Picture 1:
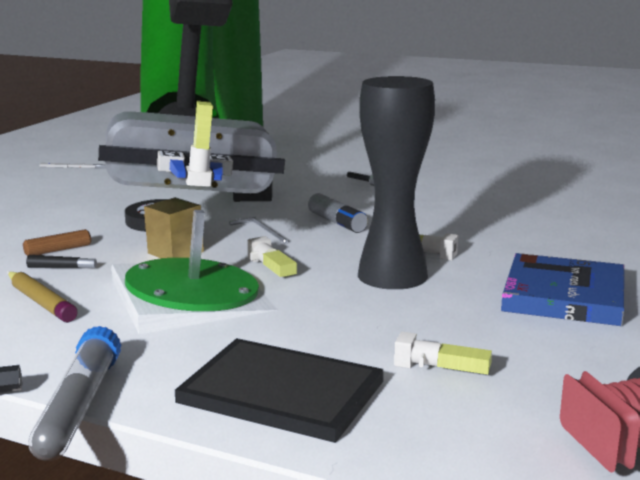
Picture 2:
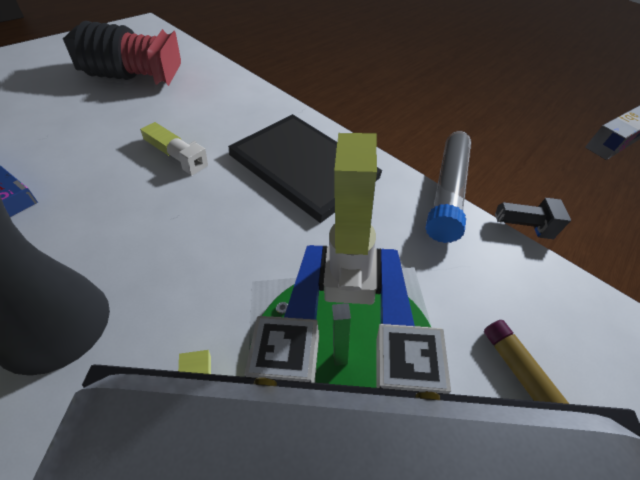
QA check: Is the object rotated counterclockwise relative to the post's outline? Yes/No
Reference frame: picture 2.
No
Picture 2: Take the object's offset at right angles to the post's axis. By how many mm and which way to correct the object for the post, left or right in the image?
2.8 mm left
